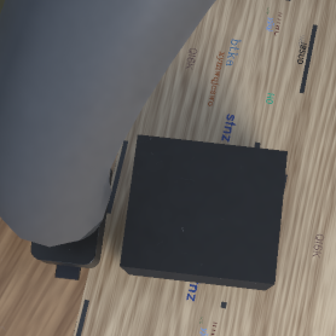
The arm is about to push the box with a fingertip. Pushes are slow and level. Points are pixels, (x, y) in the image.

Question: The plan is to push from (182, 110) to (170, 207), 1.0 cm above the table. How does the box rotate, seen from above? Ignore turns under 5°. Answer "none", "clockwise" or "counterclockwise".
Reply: counterclockwise
